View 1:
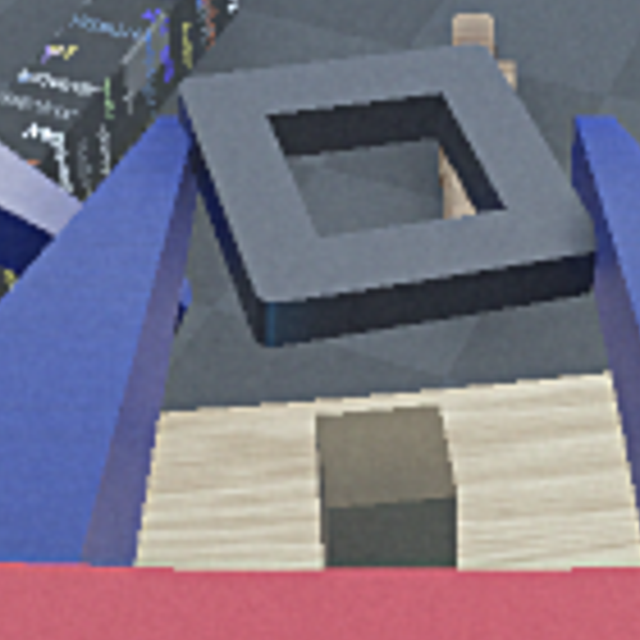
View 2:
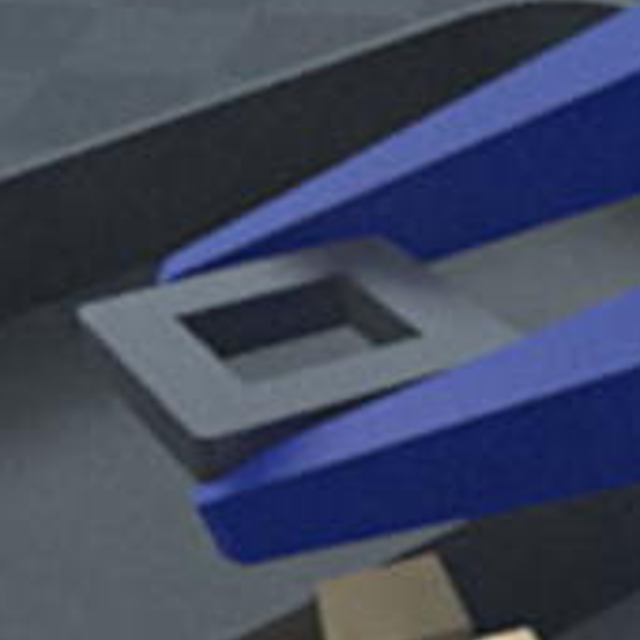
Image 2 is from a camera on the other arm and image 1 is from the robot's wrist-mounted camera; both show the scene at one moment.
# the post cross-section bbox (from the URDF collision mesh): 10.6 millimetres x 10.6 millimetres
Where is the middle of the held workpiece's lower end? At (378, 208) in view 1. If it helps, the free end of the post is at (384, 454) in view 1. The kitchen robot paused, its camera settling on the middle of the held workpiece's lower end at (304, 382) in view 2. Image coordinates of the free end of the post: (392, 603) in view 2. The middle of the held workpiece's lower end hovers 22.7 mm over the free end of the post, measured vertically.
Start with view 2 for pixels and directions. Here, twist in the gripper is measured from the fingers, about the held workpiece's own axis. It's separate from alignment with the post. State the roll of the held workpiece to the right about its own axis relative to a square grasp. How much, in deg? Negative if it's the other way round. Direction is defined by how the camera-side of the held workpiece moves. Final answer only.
17.6

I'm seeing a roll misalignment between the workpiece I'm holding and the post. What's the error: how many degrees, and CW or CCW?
11.2° CCW

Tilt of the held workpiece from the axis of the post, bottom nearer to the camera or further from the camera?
Nearer

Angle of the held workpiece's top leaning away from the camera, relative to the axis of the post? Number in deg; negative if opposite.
5.5

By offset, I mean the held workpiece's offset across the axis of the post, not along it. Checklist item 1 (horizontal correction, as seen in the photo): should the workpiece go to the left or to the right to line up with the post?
Right

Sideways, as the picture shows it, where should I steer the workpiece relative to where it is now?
Further right
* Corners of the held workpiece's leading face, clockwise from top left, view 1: (174, 125), (478, 86), (598, 295), (257, 353)
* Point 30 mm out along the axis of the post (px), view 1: (381, 168)
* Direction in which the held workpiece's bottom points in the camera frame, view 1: [-0.08, 0.83, 0.56]
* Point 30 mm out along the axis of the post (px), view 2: (349, 286)
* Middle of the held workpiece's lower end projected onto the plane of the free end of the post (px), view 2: (342, 615)
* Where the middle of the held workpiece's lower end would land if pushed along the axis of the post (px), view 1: (381, 417)

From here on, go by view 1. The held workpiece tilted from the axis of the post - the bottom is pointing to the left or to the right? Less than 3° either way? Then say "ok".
Left

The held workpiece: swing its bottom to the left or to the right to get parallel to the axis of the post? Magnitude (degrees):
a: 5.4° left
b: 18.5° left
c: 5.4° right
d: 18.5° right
c
